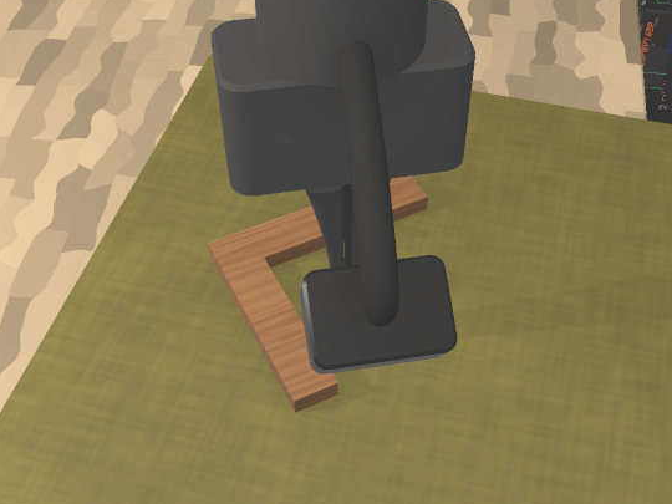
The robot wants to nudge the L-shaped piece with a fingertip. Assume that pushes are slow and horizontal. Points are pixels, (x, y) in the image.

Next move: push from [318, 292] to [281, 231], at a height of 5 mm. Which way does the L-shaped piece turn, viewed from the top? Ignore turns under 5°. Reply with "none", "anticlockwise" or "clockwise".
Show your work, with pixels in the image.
In the image, it goes mostly up.
The center of mass is at [303, 267].
The push's line passes through the center of mass.
Pushing up, through the center of mass, slides it with almost no turn.
Answer: none
